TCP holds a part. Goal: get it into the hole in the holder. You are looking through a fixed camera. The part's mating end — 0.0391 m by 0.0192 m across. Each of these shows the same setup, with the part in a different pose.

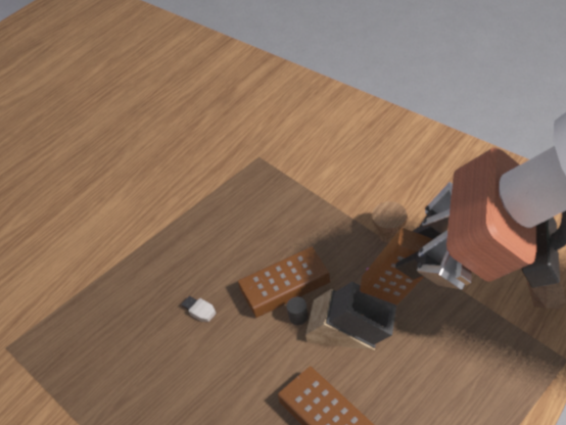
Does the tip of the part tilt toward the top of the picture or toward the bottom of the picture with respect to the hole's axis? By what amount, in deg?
11° down
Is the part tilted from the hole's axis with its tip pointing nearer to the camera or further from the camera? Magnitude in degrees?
9° further
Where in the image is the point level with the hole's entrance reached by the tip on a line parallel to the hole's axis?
[373, 293]
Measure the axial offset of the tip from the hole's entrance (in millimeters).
10

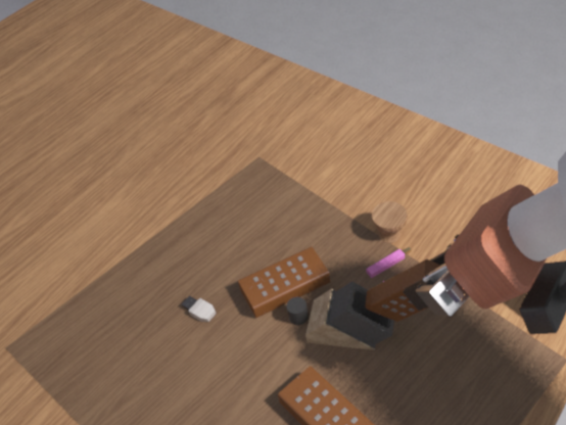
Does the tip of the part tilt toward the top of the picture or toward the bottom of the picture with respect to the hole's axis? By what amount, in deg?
2° up
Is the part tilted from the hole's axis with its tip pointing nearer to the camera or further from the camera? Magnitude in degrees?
2° further
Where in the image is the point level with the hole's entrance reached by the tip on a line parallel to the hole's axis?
[379, 308]
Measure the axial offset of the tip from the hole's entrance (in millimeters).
5

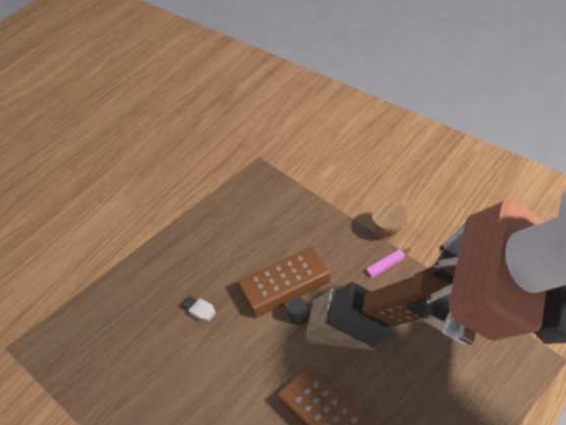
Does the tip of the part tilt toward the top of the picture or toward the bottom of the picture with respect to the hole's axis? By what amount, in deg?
7° up
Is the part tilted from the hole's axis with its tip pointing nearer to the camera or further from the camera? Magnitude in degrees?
8° further
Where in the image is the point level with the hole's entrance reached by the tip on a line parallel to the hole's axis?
[372, 314]
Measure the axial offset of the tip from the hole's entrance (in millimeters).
13

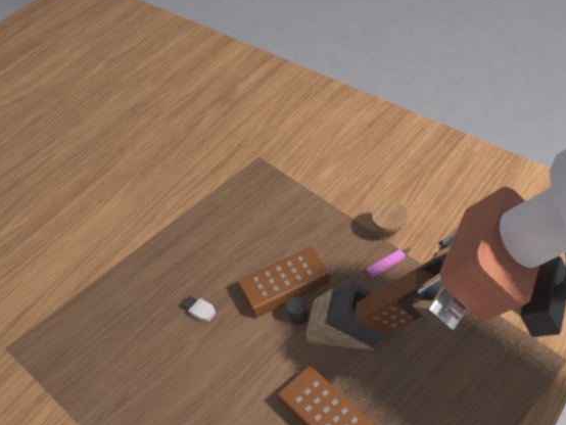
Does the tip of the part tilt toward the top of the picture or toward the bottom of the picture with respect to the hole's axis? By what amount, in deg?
0°
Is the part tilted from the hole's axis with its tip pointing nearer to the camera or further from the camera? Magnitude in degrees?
0°
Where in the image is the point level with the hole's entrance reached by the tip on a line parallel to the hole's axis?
[369, 320]
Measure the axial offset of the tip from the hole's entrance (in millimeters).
6
